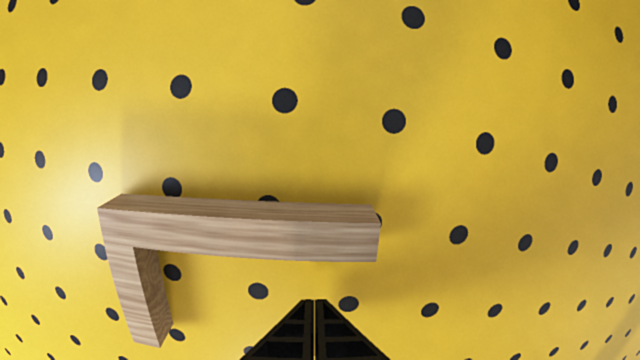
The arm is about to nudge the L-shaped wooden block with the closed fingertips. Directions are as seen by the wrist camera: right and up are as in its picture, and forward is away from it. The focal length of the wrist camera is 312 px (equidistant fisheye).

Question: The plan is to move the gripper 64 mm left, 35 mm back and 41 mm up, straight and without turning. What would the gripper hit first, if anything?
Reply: Nothing
